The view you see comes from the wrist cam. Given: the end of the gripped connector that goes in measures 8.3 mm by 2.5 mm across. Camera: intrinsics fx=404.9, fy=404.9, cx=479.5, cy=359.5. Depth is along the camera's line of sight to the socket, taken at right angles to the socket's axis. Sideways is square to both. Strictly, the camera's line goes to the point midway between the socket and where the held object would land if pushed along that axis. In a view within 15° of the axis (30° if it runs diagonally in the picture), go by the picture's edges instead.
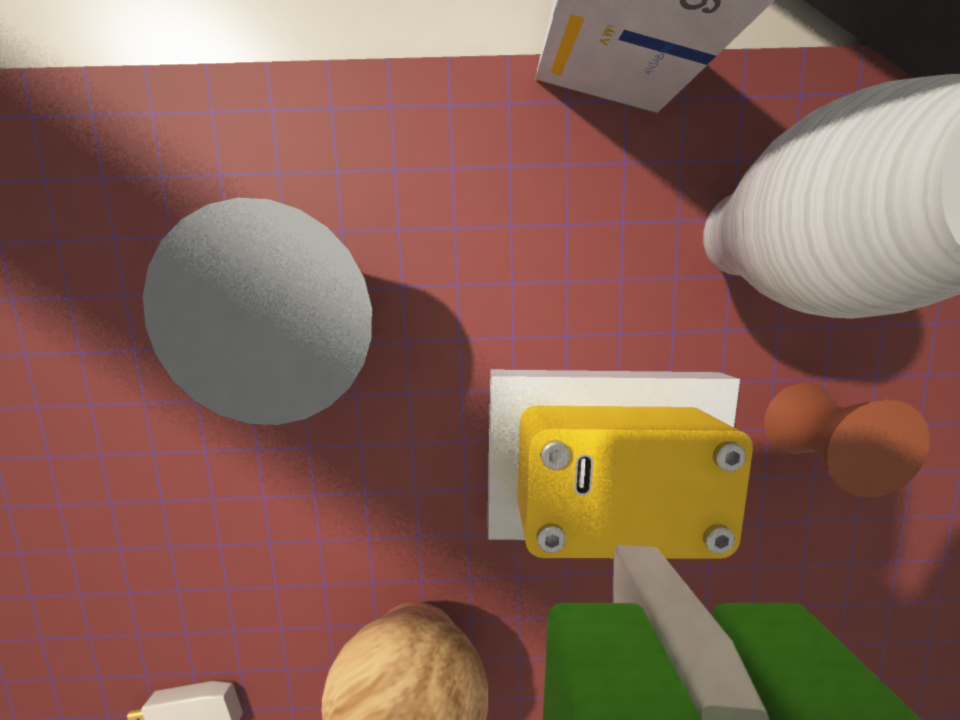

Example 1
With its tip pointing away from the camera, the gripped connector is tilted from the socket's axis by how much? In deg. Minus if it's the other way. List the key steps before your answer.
If it were straight, the gripped connector would be seen about 41° from end-on
It's seen about 28° from end-on
Its rear end leans 41 - 28 = 13° closer to the camera, so its tip points farther from the camera
So: 13

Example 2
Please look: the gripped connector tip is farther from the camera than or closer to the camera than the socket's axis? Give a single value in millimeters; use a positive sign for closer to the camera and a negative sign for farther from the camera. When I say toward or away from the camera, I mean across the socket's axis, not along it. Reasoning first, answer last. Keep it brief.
Tip at (621, 574), socket at (583, 475)
Gap along the axis ≈ 28.0 mm
Pushed straight in, it lands at (575, 486)
Its miss has a component of 5.9 px farther from the camera
Scale that way ≈ 4.24 px/mm
Offset = 5.9 / 4.24 = 1.4 mm
So: -1.4

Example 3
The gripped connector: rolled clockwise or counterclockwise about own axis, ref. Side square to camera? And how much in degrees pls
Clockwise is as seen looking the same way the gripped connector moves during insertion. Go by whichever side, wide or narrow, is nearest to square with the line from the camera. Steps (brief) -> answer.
Across its tip, its midline runs from (612, 573) to (629, 575)
Square to the camera, that would run from (613, 577) to (628, 570)
So it's rolled about 29° clockwise
So: clockwise, 29 degrees

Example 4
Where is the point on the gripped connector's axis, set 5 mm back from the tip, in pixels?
(630, 592)

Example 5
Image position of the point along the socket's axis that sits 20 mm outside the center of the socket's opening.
(615, 528)

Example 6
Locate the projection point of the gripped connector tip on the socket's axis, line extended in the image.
(633, 559)
